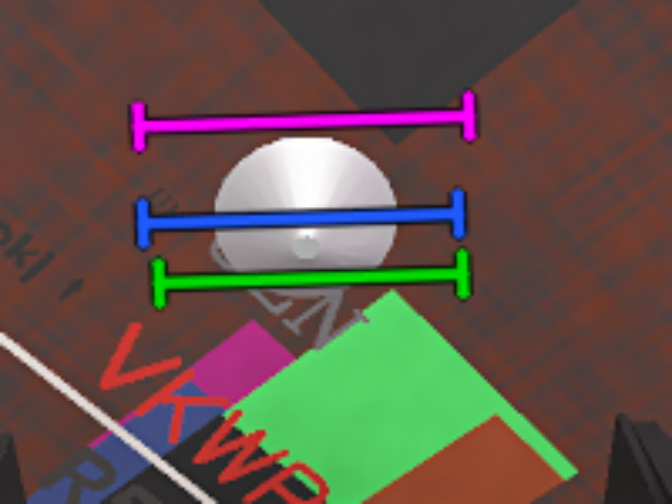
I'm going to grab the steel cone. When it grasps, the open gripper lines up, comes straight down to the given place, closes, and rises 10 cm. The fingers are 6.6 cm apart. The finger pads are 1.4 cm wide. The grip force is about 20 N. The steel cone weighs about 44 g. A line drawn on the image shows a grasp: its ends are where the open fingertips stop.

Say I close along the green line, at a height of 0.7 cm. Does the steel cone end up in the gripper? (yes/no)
no
